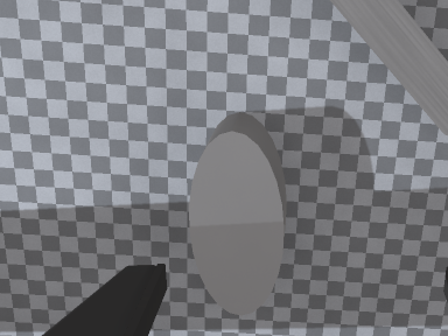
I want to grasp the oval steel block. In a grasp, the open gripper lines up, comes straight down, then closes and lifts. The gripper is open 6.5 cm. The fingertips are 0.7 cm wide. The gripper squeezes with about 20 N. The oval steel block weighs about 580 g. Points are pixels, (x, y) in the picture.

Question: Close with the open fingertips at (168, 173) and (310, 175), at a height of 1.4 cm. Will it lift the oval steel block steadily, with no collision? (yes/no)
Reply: yes
